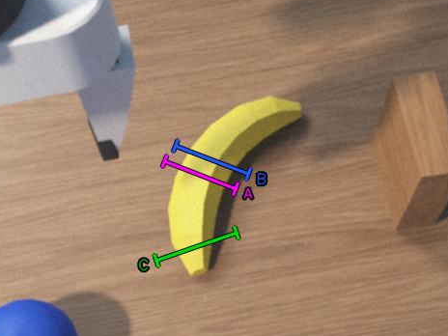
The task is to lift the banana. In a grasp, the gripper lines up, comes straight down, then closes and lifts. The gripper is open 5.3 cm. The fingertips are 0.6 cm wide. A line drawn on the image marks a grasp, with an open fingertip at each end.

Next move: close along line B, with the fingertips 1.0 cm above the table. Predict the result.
It's held firmly, and lifts cleanly.
